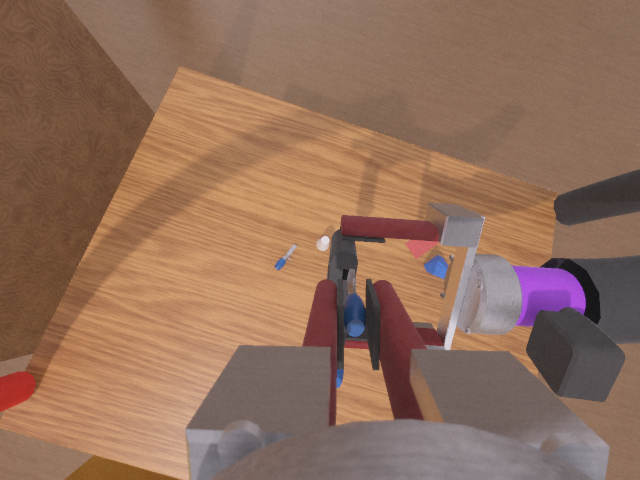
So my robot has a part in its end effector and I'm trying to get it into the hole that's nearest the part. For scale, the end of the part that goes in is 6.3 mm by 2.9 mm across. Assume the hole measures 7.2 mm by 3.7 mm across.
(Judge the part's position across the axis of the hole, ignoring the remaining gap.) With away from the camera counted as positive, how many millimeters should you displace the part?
7 mm
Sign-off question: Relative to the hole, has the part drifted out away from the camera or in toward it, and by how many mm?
In toward the camera, 7 mm
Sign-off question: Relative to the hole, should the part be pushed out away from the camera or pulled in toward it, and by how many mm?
Out away from the camera, 7 mm
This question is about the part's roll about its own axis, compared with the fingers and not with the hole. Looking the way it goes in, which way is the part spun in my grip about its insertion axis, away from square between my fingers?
Clockwise
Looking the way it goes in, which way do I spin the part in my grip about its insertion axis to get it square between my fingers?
Counterclockwise
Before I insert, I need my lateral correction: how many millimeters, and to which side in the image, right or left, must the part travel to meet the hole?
3 mm, left
